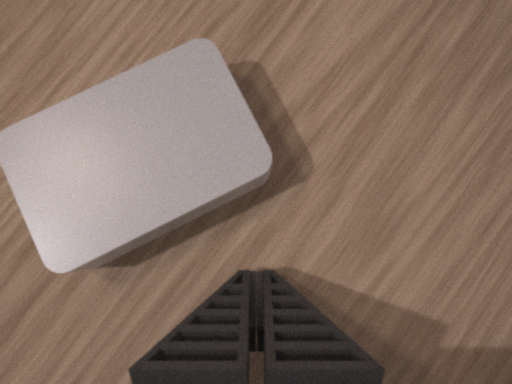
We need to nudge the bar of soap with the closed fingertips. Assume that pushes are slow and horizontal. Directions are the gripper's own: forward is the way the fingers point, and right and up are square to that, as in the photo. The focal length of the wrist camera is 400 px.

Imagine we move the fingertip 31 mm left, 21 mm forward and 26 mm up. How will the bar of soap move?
It slides along with almost no turn.
